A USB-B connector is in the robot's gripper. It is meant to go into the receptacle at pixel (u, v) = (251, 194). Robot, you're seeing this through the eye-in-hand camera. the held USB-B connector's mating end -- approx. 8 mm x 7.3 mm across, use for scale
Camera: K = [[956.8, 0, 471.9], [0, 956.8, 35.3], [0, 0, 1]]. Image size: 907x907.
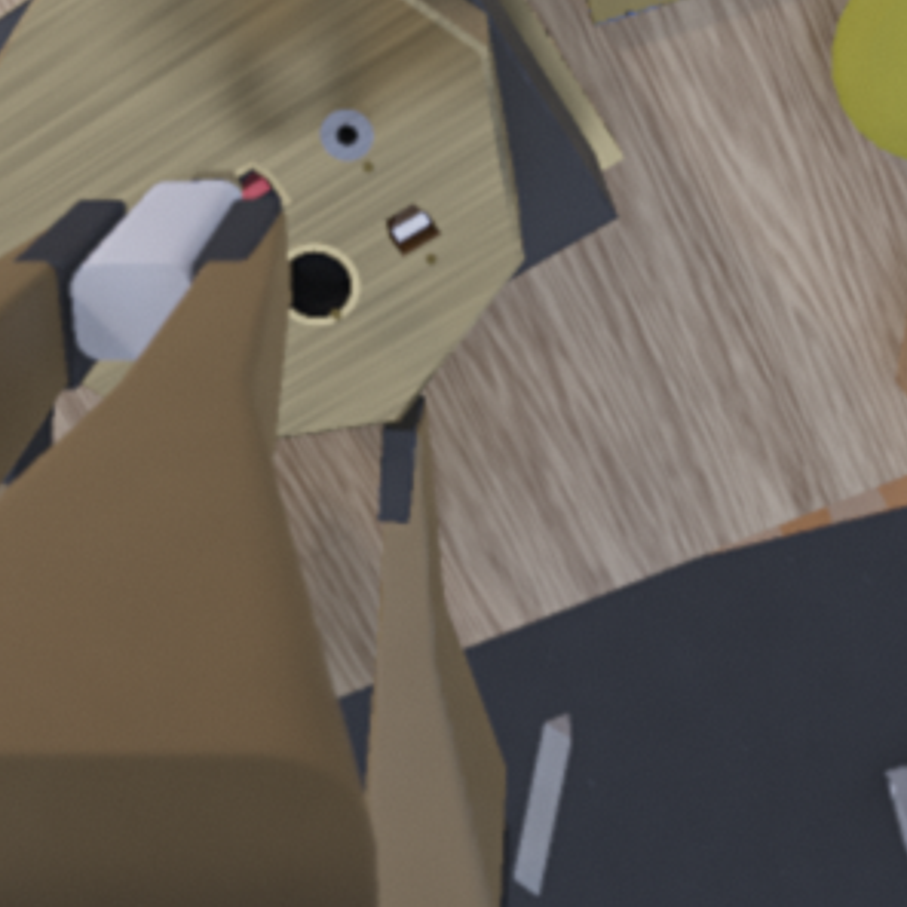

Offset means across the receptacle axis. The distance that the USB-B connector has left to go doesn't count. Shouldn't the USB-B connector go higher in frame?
No
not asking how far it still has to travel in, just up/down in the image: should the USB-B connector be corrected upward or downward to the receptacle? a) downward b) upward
a
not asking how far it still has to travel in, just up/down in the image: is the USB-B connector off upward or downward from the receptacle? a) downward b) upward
b
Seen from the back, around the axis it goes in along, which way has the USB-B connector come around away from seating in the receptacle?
Clockwise
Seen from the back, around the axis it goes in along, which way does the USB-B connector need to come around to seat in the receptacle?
Counterclockwise
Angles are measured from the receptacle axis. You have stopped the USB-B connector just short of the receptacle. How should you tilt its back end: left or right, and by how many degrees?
Left, 2°
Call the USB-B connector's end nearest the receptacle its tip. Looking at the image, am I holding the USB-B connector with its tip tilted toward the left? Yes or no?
Yes
